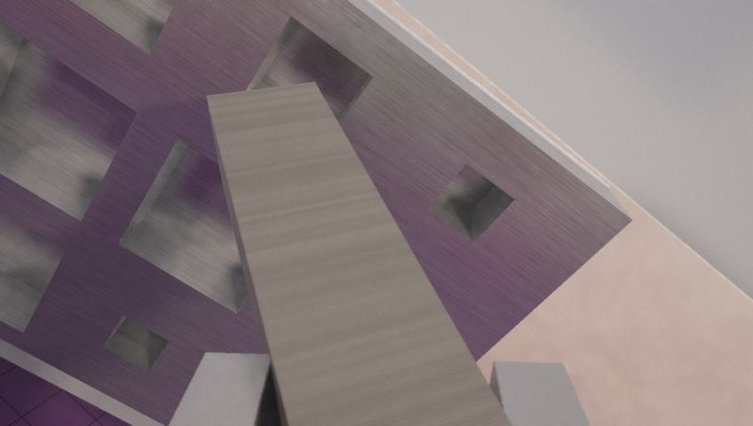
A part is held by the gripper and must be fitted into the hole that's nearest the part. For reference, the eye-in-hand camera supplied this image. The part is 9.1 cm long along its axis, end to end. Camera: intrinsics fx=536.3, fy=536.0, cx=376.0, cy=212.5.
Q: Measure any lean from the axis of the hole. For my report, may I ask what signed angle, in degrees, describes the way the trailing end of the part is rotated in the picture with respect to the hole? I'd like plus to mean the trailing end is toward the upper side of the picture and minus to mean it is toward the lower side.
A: -14°
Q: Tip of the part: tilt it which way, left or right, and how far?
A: 24° to the right
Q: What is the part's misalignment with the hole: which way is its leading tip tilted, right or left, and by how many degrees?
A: Left, 24 degrees
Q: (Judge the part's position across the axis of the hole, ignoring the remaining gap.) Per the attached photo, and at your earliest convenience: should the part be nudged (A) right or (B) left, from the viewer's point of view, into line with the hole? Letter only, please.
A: A
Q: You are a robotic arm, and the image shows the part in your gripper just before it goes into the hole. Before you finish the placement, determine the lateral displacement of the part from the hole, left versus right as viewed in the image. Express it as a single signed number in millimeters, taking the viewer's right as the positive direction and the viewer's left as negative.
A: -4 mm
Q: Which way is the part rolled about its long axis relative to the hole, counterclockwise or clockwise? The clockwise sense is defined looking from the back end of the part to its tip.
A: counterclockwise
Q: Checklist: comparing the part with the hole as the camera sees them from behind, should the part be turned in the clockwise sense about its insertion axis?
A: Yes
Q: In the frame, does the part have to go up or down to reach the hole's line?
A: It has to go up in the frame.
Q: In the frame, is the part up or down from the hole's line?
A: It's down from the line in the frame.
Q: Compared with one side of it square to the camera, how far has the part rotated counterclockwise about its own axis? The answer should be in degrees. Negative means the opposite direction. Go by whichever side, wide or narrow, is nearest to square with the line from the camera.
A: -12
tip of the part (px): (267, 134)
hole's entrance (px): (306, 87)
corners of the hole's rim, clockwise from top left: (290, 16), (373, 77), (320, 151), (242, 96)
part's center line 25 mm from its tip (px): (290, 197)
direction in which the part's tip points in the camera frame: [-0.34, -0.63, 0.70]
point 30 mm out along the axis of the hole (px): (282, 116)
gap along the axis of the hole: 32 mm
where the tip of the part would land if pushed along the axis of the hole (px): (295, 101)
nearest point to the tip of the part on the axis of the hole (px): (280, 118)
